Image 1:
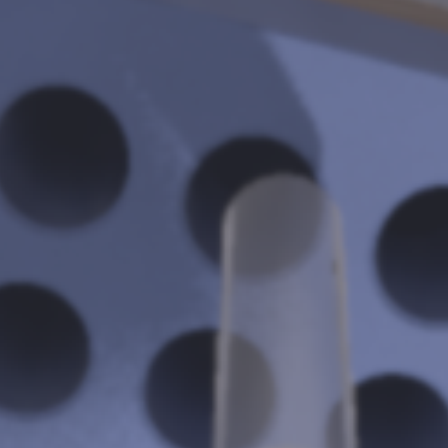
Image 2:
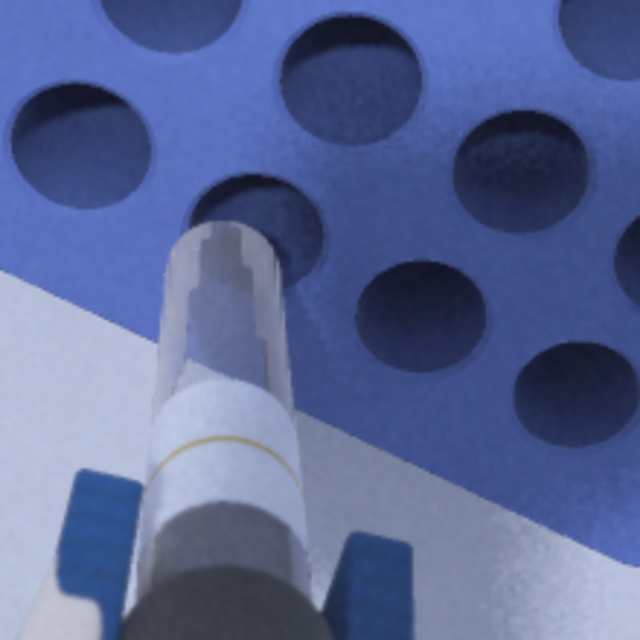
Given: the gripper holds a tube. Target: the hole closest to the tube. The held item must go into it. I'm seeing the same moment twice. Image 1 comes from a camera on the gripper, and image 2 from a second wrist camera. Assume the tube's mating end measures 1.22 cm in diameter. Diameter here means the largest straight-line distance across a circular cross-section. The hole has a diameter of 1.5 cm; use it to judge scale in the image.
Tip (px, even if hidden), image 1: [283, 227]

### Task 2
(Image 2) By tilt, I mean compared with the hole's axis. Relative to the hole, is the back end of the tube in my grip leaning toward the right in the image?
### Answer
Yes

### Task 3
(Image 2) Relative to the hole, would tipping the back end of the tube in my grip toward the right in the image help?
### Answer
No
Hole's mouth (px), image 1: [253, 208]
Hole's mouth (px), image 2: [255, 238]
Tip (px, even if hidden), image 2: [222, 274]
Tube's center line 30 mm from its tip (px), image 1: [284, 377]
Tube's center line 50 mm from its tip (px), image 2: [223, 444]
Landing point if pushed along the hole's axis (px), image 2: [228, 230]
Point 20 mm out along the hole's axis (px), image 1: [252, 248]

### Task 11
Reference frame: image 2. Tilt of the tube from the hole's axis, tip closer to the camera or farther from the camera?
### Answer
Farther
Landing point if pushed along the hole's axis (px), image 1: [282, 209]

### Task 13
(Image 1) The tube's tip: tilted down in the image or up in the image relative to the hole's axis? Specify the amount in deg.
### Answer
Up, 14.6°

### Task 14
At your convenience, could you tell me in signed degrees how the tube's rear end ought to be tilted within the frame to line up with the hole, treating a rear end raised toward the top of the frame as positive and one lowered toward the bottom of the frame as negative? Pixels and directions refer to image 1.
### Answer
+14.6°
